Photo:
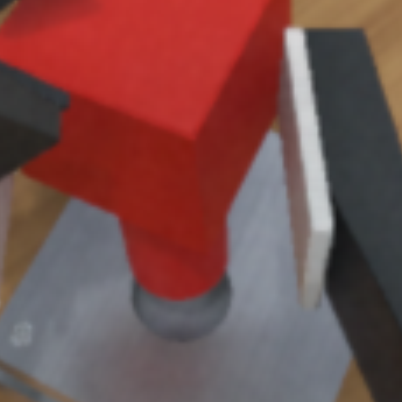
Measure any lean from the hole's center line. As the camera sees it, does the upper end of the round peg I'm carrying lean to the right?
No
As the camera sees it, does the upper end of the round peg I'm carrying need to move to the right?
Yes
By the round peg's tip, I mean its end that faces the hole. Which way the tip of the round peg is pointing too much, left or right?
It points too much to the right.
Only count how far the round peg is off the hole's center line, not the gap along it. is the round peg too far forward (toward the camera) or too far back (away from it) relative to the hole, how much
too far back, 1.6 mm
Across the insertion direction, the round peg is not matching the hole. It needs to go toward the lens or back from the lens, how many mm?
Toward the lens, 1.6 mm.
